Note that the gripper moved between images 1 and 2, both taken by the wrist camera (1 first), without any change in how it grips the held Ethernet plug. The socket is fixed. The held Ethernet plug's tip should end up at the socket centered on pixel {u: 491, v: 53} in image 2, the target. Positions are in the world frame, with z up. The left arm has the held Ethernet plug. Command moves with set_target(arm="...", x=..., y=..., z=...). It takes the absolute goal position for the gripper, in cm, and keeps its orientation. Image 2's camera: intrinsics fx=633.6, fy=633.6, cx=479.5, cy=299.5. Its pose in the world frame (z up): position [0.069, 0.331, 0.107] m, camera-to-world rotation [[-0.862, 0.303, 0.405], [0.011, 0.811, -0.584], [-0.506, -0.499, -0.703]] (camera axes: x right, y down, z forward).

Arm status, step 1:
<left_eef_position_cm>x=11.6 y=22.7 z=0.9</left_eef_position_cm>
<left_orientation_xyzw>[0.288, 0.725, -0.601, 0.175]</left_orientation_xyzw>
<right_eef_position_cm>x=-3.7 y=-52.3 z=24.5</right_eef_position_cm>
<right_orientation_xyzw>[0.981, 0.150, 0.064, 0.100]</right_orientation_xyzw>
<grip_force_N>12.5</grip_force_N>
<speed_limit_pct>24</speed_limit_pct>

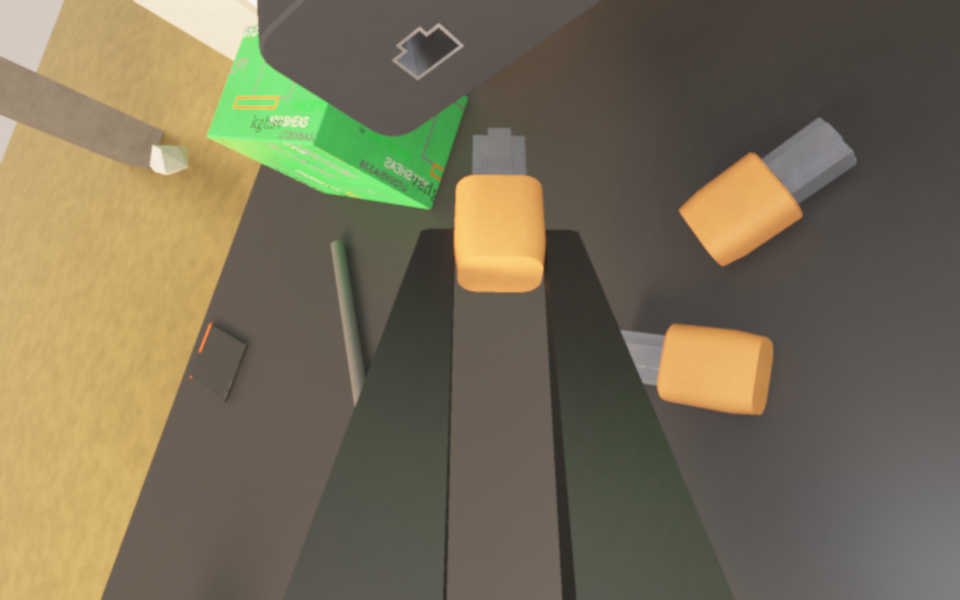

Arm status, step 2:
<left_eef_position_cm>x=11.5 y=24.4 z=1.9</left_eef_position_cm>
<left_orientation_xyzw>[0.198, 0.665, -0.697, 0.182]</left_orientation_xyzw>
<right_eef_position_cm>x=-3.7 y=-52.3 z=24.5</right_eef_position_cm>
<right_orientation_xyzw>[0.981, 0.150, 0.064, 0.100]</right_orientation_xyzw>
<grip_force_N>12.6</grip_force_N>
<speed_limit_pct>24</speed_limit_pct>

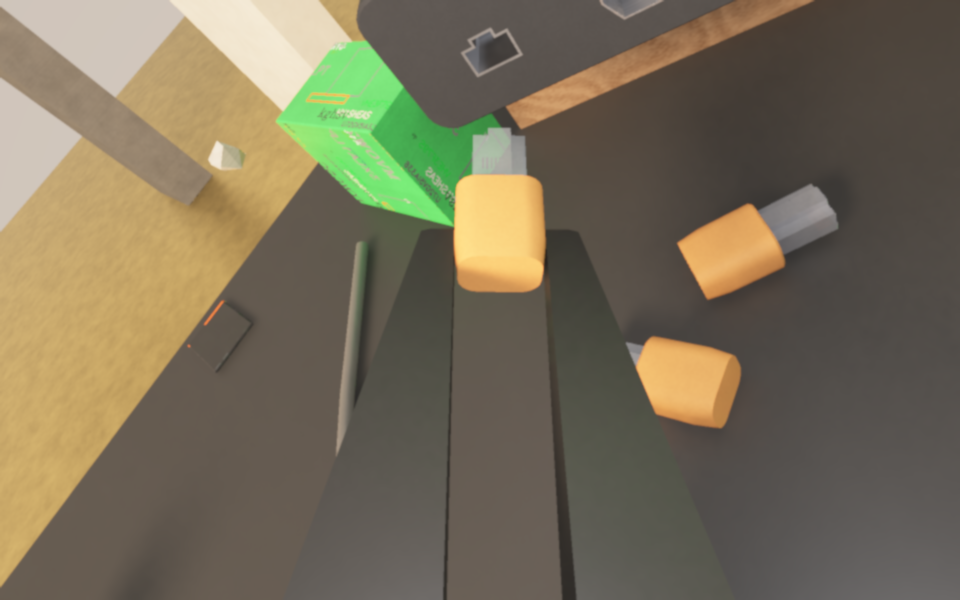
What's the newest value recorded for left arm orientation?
[0.198, 0.665, -0.697, 0.182]

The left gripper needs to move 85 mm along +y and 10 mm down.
set_target(arm="left", x=11.5, y=32.9, z=0.9)

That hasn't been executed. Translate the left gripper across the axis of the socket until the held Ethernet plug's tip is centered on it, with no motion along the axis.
set_target(arm="left", x=11.5, y=24.4, z=2.3)
